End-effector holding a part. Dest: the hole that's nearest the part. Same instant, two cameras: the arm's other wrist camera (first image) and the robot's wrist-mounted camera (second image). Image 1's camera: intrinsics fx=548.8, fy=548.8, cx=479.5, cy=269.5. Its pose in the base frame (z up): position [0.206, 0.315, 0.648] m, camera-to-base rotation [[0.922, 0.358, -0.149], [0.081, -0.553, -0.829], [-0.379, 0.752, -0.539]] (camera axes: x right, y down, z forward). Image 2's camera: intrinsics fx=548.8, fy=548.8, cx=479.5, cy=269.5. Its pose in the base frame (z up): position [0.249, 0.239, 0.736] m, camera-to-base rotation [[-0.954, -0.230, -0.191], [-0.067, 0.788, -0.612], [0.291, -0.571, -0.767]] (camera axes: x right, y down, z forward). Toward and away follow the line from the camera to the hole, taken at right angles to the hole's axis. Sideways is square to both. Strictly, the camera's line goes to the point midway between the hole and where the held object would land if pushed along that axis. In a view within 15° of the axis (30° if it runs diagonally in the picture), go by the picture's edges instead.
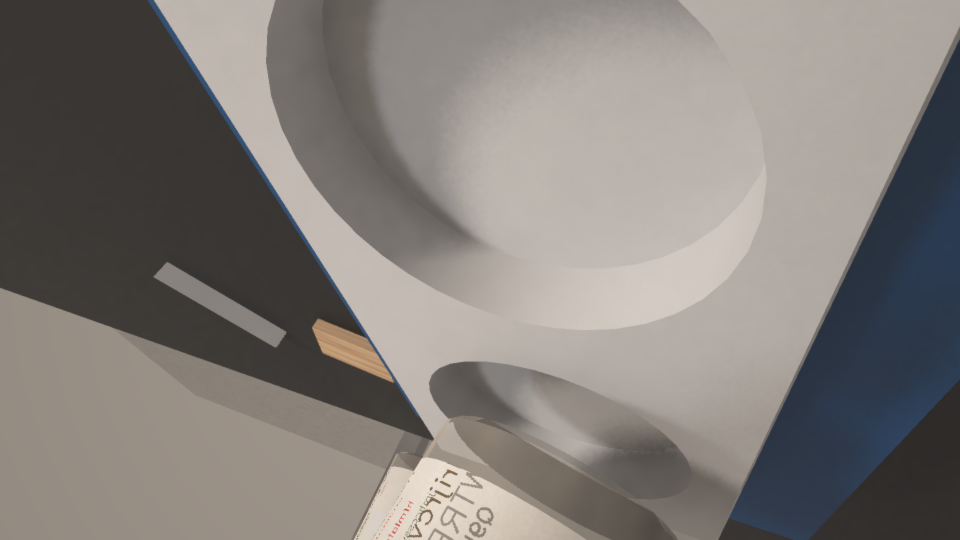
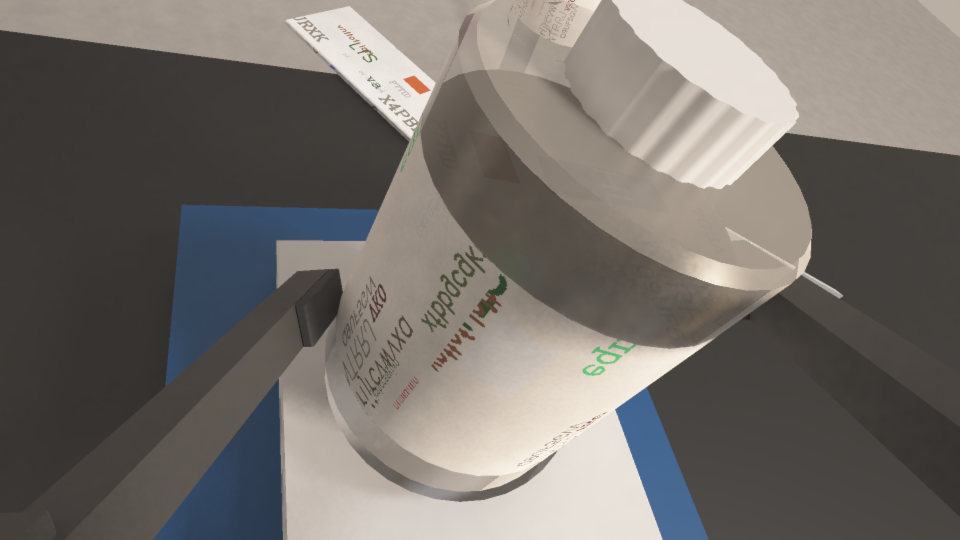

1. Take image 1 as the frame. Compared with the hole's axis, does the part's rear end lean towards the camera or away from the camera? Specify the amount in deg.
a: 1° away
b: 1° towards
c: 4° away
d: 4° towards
c

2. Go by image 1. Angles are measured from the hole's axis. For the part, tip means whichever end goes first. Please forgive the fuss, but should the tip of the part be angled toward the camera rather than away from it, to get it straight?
No

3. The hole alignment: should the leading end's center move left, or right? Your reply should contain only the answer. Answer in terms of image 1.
left

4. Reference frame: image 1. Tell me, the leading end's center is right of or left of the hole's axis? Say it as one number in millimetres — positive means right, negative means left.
5.8

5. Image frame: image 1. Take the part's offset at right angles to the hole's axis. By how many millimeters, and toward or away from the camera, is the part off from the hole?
7.0 mm toward the camera.

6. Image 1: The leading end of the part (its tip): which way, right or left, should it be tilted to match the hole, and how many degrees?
Left, 8°

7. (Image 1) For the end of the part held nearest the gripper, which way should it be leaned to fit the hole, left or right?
right
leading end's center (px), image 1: (557, 486)
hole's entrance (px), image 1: (550, 436)
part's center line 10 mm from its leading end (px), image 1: (539, 523)
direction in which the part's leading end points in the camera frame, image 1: [0.50, -0.74, 0.45]
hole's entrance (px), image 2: (455, 367)
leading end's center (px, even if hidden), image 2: (448, 366)
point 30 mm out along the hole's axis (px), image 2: (486, 316)
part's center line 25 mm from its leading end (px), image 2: (488, 316)
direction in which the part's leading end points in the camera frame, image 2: [-0.42, 0.59, 0.69]
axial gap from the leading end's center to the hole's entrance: 14.0 mm
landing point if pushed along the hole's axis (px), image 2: (436, 387)
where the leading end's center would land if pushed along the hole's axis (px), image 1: (573, 435)
